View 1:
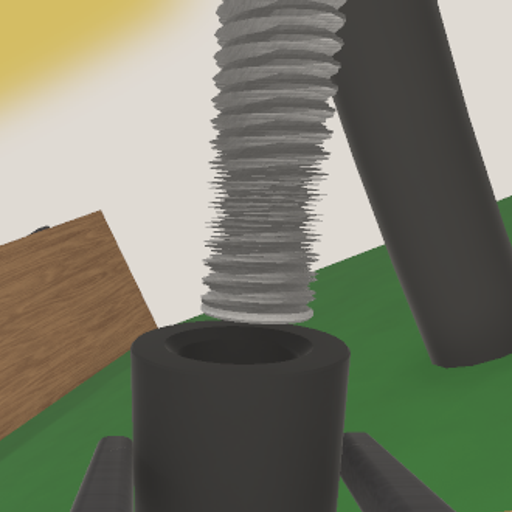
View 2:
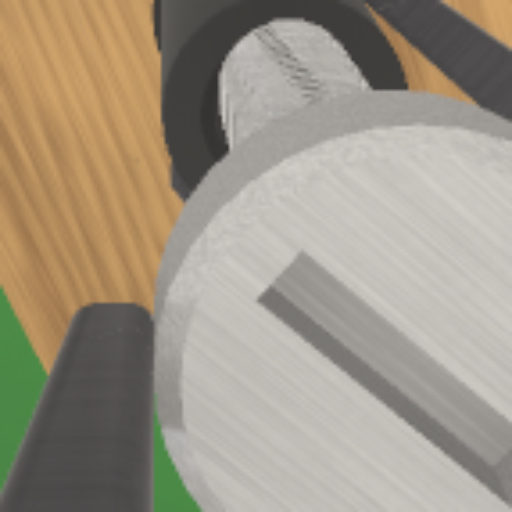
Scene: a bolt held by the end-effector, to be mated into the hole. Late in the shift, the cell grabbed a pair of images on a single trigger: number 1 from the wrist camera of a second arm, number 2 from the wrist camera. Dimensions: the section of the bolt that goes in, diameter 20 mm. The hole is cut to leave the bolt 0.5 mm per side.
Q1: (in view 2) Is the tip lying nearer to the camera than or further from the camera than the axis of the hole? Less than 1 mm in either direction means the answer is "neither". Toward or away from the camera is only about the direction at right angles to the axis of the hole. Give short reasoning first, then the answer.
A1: View 2: tip at (286, 87), hole at (285, 114)
View 1: tip at (255, 314), hole at (237, 343)
Let g be the gap along the axis, d the offset away from view 2's camera, and s the offset to the right in view 2
s ≈ 1.2 mm
In view 2 it looks -3.7 mm out along the axis: 0.31 g + 0.95 d - 0.01 s = -3.7
In view 1 it looks 5.1 mm out along the axis: 0.97 g - 0.24 d - 0.09 s = 5.1
Solving: g = 4.1 mm, d = -5.2 mm
Answer: nearer
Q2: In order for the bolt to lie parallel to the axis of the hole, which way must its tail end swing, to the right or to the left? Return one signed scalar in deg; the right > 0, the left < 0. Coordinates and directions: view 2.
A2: -1
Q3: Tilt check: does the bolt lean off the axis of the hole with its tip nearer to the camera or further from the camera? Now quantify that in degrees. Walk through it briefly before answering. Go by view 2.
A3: Tip at (286, 87)
50 mm back along its center line: (329, 189)
If it were straight, that would be at (326, 217)
The difference has a component of 25.8 px nearer to the camera
At about 8.67 px/mm, that's 25.8 / 8.67 = 3.0 mm
Its tail end leans asin(3.0 / 50) = 3° that way, so its tip points further from the camera
Answer: further, 3°
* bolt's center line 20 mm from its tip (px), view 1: (265, 195)
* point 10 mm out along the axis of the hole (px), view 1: (238, 284)
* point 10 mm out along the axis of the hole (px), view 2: (292, 136)
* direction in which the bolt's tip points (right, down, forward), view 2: [-0.02, -0.25, 0.97]
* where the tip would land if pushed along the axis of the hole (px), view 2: (283, 79)
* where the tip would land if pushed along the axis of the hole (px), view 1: (254, 337)
